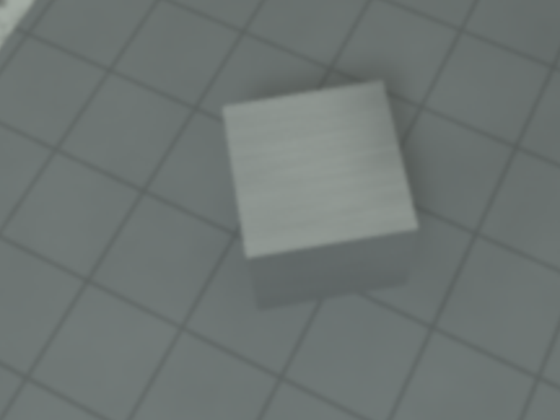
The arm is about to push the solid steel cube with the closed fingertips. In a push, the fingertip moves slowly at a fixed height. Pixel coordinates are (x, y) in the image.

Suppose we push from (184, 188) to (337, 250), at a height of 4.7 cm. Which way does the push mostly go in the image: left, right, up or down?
right

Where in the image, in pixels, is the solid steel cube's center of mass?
(318, 199)

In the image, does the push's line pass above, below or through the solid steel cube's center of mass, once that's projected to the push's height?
Below it

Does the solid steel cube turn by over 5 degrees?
Yes
